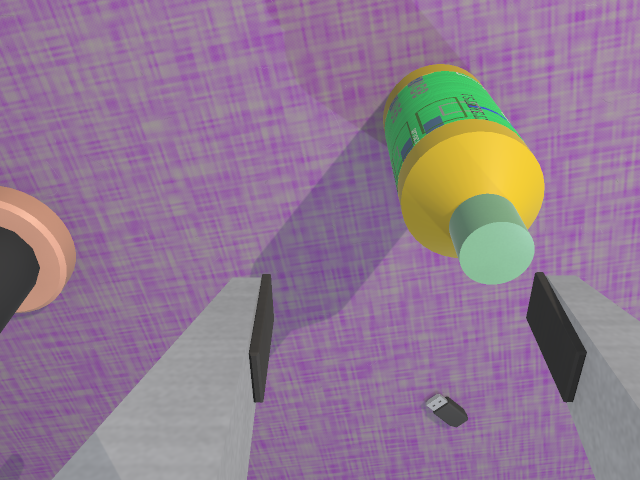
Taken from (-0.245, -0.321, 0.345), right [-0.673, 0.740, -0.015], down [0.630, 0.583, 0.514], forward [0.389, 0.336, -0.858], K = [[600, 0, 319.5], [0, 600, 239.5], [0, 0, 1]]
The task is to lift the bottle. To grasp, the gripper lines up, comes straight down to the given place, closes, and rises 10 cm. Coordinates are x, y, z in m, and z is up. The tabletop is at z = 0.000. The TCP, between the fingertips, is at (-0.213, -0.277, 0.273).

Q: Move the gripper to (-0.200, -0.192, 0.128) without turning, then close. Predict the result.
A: It's held firmly, and lifts cleanly.

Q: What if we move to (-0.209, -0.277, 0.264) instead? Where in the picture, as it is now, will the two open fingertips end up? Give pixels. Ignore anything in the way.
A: (261, 276) and (493, 275)

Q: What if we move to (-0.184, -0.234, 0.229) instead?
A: (342, 353) and (491, 353)
